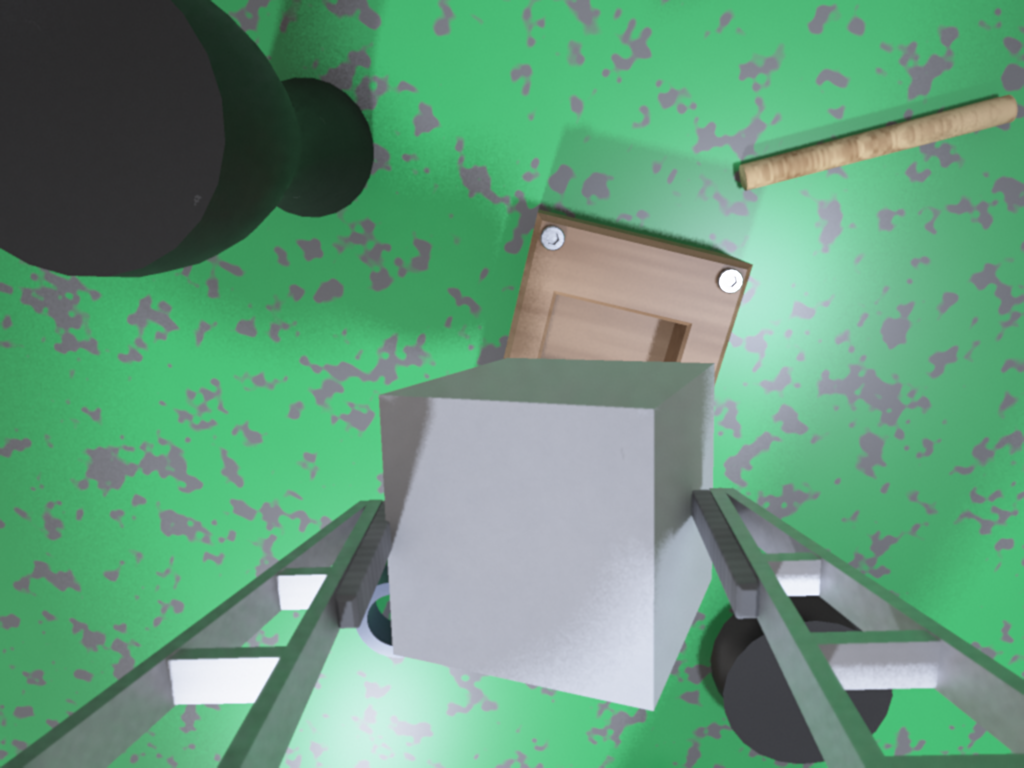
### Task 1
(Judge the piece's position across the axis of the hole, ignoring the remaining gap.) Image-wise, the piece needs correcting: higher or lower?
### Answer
Lower

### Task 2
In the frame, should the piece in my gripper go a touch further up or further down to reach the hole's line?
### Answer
down

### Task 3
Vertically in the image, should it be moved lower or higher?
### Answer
Lower

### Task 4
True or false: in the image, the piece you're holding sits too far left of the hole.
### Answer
True

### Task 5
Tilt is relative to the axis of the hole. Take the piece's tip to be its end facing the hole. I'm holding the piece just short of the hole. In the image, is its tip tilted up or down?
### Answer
Down

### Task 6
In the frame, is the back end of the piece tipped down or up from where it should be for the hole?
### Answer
up

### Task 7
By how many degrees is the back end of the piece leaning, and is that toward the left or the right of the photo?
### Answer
22°, toward the left.

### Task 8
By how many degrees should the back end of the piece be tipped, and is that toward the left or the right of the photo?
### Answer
22°, toward the right.

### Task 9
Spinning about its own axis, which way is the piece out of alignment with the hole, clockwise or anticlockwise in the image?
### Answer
It's out anticlockwise.

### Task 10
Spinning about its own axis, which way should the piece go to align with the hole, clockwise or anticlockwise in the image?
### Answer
It should go clockwise.

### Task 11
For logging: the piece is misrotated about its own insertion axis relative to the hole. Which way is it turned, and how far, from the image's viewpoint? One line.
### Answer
counterclockwise 16 degrees
